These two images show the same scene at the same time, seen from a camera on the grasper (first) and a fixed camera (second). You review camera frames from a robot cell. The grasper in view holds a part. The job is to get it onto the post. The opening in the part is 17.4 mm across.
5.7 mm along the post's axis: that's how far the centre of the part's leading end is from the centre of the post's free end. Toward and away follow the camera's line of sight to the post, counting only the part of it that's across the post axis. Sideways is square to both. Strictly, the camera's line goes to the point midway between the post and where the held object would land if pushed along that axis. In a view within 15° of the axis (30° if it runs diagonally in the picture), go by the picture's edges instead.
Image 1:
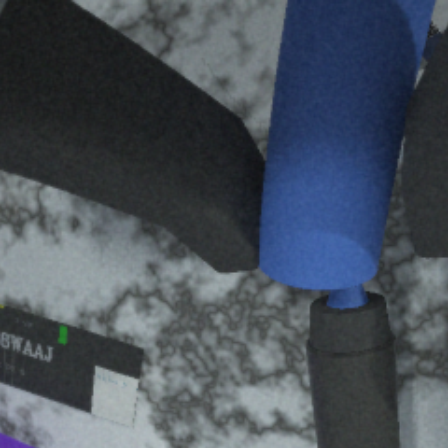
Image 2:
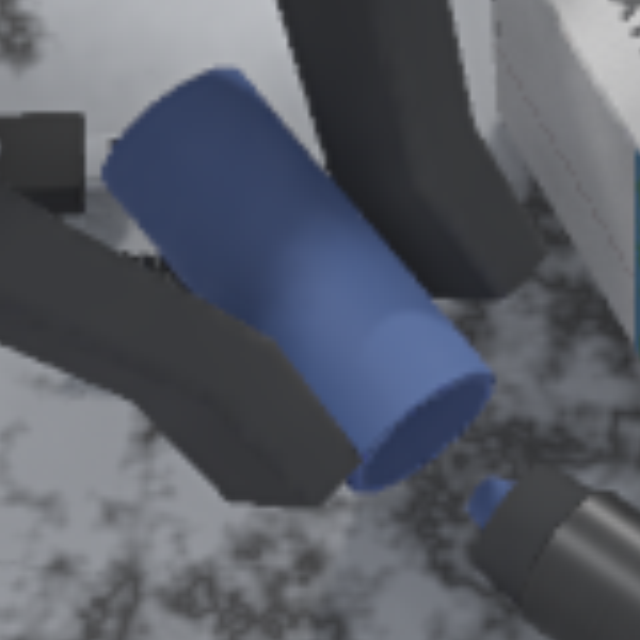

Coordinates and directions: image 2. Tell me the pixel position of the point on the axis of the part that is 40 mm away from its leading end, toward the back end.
[211, 174]
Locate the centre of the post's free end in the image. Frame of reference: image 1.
[346, 277]
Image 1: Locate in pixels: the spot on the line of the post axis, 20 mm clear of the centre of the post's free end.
[341, 173]
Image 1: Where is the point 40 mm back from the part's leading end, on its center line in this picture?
[354, 30]
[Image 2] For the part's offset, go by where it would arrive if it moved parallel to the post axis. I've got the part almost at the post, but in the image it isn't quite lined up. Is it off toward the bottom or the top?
top
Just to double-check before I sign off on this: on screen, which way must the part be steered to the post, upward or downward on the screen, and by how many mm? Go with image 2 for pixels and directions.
Downward, 1.9 mm
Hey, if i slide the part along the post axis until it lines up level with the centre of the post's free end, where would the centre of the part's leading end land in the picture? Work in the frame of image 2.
[463, 461]
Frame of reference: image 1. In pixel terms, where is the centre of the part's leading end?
[318, 263]
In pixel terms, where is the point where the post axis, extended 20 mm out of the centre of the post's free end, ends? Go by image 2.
[346, 400]
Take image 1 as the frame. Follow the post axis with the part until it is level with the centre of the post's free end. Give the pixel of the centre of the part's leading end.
[320, 294]
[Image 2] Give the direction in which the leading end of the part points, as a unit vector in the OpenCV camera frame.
[0.61, 0.70, -0.38]
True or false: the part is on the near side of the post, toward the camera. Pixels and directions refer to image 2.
True
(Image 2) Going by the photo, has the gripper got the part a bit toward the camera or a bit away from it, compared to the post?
A bit toward the camera, 10.5 mm.
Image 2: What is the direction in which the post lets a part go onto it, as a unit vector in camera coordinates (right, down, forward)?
[0.76, 0.49, -0.43]
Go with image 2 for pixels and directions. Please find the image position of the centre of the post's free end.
[480, 494]
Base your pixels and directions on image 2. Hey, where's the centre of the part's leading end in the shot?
[424, 434]
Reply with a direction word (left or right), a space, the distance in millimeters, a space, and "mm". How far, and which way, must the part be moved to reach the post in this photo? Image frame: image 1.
right 4.9 mm
